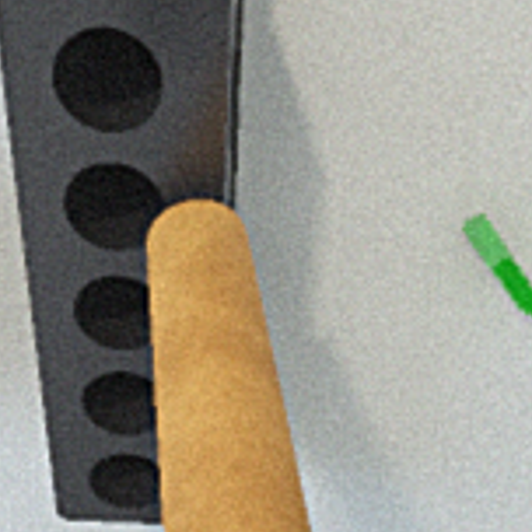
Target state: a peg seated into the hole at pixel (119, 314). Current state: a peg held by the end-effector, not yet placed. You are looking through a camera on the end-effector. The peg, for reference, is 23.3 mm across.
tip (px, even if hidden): x=197, y=239
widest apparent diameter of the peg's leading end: 83 px
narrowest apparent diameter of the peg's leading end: 69 px
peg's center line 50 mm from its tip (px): x=217, y=383
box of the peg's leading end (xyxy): [156, 203, 238, 273]
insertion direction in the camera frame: [0.01, -0.60, 0.80]
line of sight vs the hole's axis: 37 degrees
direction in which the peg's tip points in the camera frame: [-0.13, -0.62, 0.78]
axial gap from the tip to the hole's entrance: 6.2 mm
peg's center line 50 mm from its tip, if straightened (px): x=179, y=378
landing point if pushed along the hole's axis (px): x=199, y=225
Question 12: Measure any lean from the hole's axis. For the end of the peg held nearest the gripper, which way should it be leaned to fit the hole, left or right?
left
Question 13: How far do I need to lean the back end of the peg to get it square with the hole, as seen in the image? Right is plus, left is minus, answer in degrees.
-8°
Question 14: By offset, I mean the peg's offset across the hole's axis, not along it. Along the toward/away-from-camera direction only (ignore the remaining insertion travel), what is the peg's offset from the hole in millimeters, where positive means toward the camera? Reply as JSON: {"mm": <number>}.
{"mm": 30.2}
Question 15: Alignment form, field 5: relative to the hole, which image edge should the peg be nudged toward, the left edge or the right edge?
Left edge
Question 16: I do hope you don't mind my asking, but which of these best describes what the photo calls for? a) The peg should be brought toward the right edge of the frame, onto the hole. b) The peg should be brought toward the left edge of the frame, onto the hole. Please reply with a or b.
b
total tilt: 8 degrees
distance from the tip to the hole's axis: 33.9 mm
